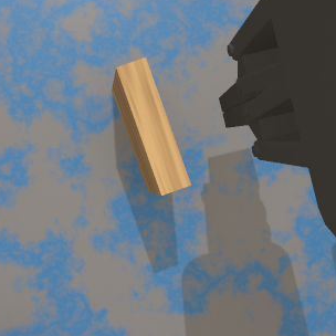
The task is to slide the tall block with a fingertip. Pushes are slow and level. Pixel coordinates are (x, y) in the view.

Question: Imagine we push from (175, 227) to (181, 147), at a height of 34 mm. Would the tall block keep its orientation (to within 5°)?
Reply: No.
